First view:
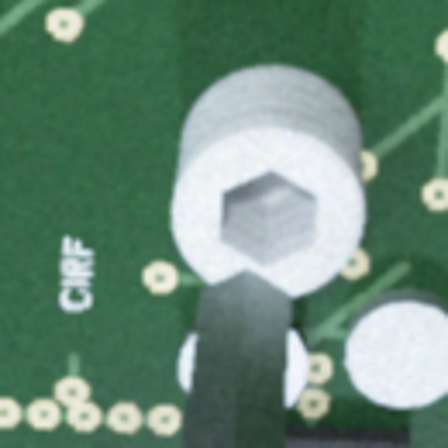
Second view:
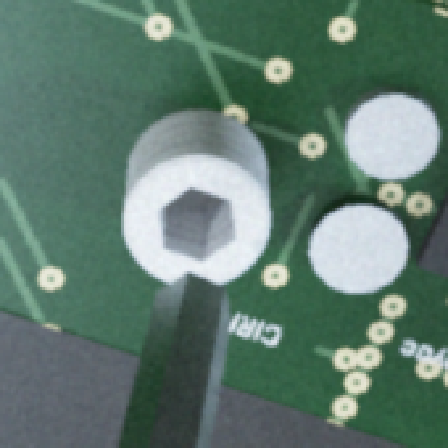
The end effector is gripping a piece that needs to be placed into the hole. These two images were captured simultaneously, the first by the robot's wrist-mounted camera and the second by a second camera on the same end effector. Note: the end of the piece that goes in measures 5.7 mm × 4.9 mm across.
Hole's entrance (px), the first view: [268, 218]
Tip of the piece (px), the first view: [244, 313]
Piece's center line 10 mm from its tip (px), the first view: [236, 411]
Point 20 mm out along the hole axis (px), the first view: [256, 441]
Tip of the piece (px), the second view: [194, 304]
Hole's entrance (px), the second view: [197, 224]
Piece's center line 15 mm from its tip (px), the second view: [167, 434]
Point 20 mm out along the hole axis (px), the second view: [194, 388]
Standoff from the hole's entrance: 0.89 cm
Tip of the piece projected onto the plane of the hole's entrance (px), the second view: [195, 237]
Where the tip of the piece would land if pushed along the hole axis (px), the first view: [250, 222]
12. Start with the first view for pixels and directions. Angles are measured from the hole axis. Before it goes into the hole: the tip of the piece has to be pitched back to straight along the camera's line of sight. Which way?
Toward the lens
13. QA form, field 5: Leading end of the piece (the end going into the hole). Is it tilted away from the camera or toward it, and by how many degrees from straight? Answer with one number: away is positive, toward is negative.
6°
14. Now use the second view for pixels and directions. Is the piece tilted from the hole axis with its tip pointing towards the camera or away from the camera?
Away
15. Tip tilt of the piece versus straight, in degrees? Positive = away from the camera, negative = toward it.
+2°
